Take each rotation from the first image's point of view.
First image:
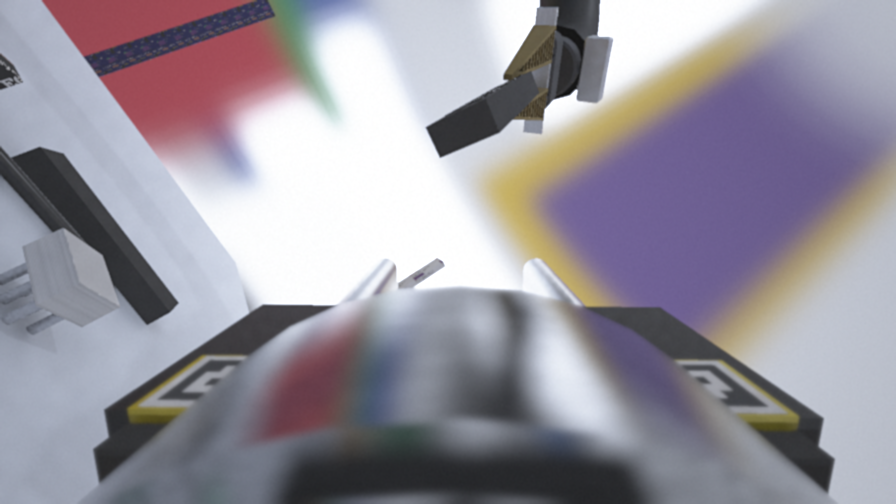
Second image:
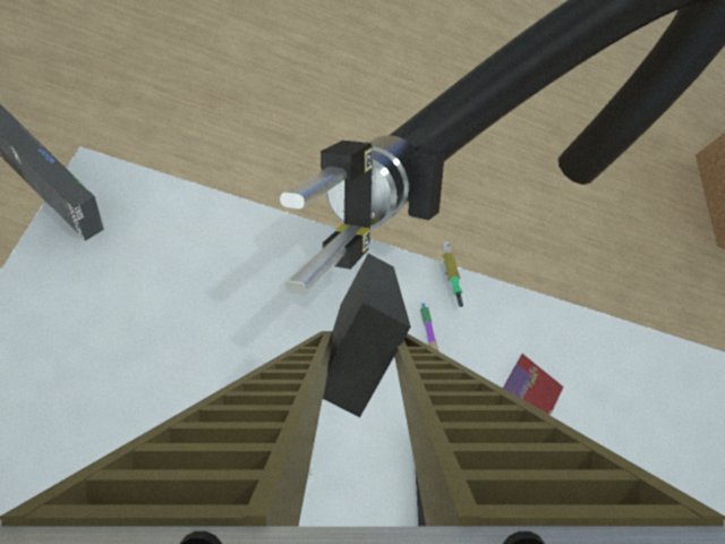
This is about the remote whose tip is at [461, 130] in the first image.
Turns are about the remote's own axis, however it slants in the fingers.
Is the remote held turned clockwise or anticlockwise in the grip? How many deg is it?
28 degrees anticlockwise

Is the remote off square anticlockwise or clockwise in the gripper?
Anticlockwise
